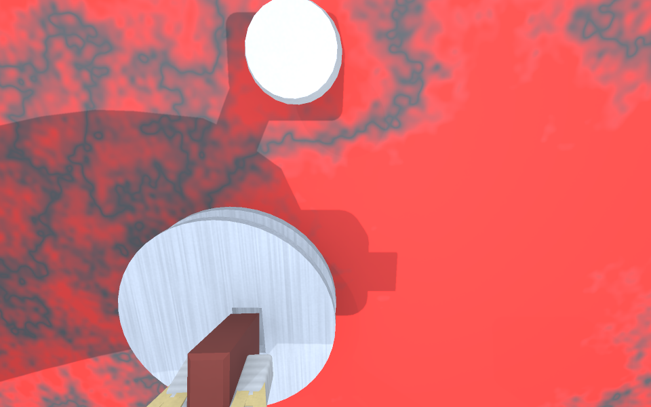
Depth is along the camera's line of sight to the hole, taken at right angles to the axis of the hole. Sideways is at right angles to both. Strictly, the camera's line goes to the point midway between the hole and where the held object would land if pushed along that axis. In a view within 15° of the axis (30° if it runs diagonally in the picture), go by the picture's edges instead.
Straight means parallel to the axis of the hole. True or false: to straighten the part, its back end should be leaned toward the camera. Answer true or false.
false
